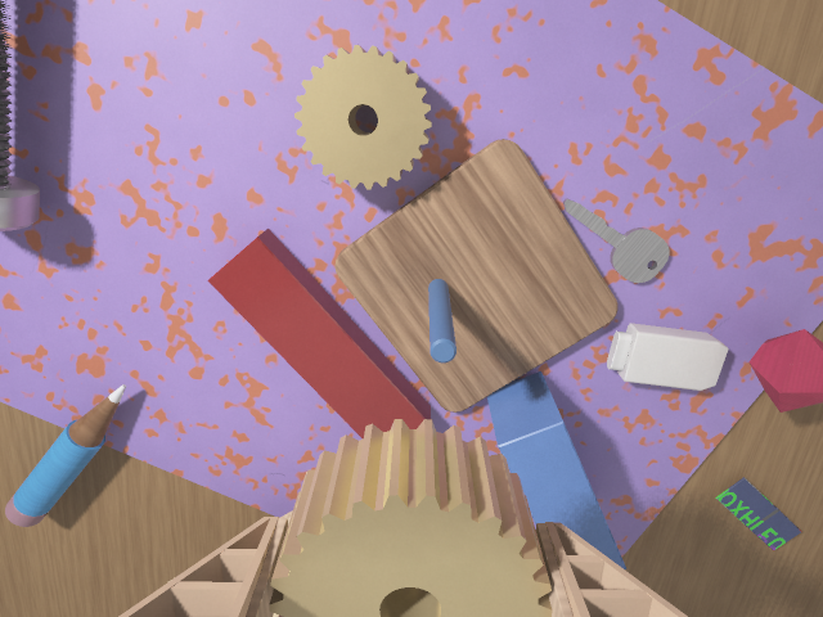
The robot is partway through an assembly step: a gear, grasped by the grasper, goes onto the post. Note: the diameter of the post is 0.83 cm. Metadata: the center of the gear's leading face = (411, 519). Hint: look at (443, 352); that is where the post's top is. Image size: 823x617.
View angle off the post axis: 25°
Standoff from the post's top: 63.6 mm
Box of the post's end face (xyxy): [432, 342, 454, 361]
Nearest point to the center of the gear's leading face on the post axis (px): (453, 483)
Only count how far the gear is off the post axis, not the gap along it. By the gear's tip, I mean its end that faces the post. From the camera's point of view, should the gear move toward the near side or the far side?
Toward the near side.
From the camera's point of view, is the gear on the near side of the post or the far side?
The far side.
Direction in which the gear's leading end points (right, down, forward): [0.01, -0.35, 0.94]
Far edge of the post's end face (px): (443, 361)
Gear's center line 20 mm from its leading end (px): (410, 599)
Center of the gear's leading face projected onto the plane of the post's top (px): (415, 377)
